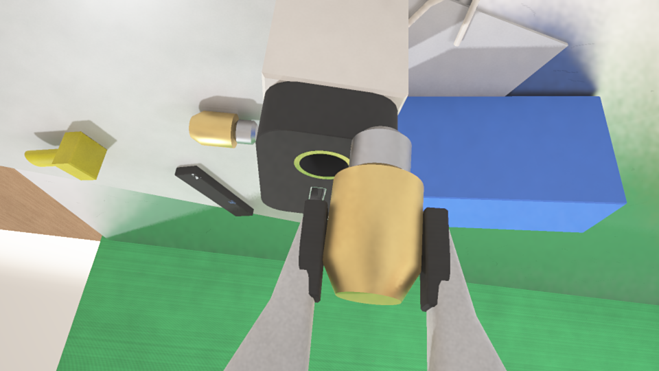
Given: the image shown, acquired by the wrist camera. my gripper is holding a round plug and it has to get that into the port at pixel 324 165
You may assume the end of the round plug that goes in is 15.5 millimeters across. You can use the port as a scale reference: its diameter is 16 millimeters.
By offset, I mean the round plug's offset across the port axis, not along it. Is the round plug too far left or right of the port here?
right

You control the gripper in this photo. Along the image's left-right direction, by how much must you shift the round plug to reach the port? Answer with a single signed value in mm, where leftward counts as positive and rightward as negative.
+16.1 mm

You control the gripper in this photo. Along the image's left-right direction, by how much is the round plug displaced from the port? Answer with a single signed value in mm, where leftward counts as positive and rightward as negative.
-16.1 mm

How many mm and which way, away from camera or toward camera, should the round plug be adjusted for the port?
23.0 mm away from the camera.

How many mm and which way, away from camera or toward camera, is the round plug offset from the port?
23.0 mm toward the camera.

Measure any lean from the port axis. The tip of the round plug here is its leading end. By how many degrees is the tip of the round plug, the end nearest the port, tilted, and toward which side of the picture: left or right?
3° to the right

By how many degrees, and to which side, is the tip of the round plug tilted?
3° to the right
